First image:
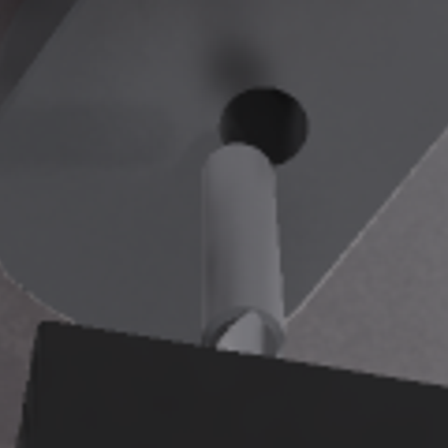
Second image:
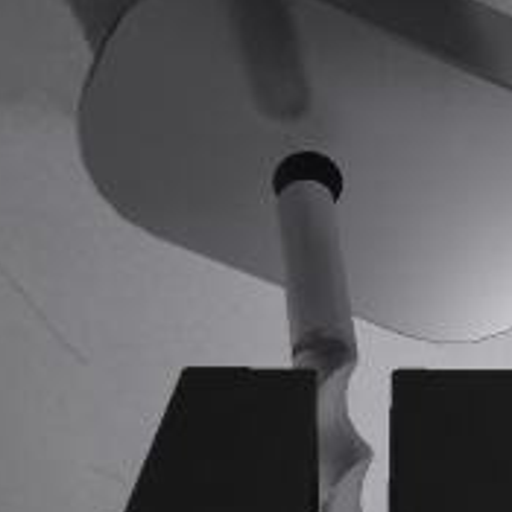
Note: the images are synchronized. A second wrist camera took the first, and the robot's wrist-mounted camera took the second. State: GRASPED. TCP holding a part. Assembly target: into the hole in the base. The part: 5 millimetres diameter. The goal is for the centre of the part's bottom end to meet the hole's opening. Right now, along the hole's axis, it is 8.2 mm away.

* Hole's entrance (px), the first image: [263, 127]
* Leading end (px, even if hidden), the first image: [237, 174]
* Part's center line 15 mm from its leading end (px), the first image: [240, 264]
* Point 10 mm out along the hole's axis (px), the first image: [264, 191]
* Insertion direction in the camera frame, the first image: [-0.01, -0.49, 0.87]
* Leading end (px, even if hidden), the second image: [304, 203]
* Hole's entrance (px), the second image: [307, 183]
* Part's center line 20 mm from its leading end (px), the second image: [319, 314]
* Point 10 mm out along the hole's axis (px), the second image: [304, 231]
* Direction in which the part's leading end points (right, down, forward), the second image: [-0.09, -0.49, 0.87]
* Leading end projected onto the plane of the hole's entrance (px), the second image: [307, 164]
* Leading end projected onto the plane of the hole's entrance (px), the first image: [237, 123]
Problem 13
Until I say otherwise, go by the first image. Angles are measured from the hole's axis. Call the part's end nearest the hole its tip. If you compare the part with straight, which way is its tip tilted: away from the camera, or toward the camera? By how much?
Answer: Away from the camera, 5 degrees
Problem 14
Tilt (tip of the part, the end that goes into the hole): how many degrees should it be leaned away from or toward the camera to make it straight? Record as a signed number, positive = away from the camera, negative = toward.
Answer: -5°
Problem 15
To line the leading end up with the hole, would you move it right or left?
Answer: Right
